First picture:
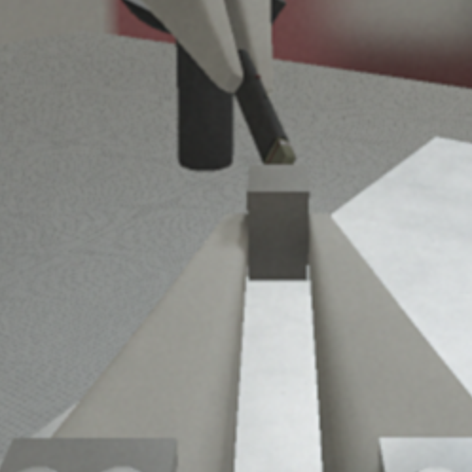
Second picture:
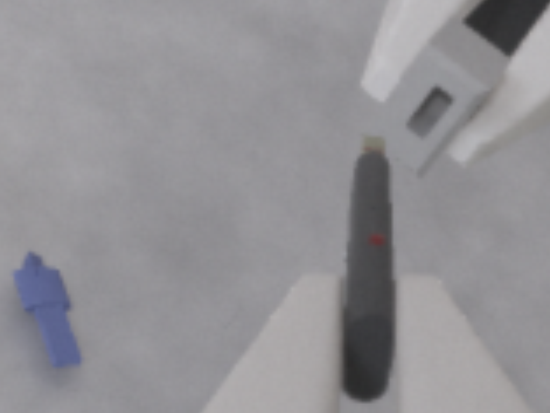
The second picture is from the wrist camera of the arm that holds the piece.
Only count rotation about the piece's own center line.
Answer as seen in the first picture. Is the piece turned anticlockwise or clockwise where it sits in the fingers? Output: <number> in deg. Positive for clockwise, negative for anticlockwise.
-8
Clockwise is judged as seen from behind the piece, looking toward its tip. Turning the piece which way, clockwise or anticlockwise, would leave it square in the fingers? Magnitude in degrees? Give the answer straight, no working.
8 degrees anticlockwise
